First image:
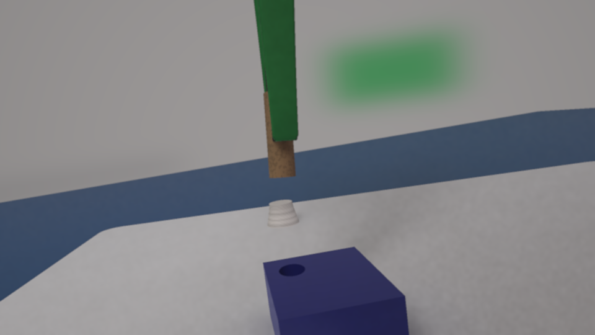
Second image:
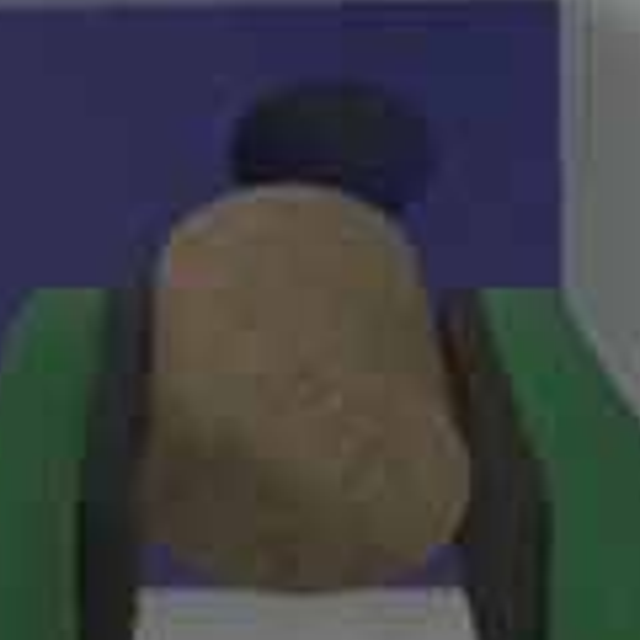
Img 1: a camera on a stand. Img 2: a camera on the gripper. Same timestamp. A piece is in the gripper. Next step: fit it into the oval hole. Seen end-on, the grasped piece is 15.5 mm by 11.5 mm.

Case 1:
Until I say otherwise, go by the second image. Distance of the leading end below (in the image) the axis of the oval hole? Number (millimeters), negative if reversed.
1

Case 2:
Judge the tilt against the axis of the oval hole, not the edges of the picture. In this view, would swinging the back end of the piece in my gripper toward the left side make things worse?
No

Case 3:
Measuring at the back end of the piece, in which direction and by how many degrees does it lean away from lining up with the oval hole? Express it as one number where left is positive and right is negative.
-6°

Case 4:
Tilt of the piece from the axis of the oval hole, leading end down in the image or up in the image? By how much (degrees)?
up, 4°

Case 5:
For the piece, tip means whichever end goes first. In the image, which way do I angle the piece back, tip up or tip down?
Tip down

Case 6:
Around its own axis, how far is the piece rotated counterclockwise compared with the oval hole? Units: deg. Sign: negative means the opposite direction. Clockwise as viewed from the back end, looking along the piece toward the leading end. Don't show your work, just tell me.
-2
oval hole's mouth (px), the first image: (292, 269)
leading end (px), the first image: (282, 176)
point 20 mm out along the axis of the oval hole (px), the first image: (286, 226)
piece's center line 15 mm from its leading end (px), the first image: (280, 142)
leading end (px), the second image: (287, 278)
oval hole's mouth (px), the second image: (332, 156)
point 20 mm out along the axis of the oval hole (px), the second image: (313, 198)
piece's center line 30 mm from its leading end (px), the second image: (300, 436)
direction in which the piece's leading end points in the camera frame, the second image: [0.00, -0.22, 0.97]
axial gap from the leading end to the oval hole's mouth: 42 mm
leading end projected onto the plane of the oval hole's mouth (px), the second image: (333, 173)
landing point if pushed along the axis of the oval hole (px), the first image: (294, 269)
